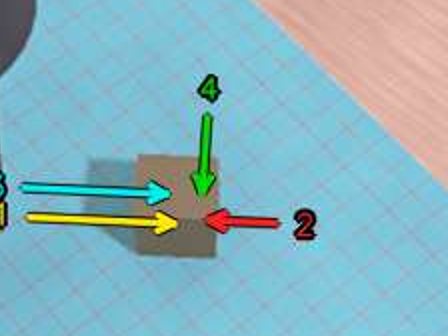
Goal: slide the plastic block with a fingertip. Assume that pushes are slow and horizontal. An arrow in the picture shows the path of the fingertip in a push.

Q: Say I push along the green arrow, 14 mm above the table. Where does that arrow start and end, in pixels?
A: From [207, 116] to [202, 191]

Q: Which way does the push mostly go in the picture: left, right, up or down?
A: down

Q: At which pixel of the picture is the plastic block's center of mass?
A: [177, 207]

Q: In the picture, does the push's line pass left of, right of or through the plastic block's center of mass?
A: Right of it

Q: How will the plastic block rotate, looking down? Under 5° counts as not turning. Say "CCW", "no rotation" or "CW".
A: CW
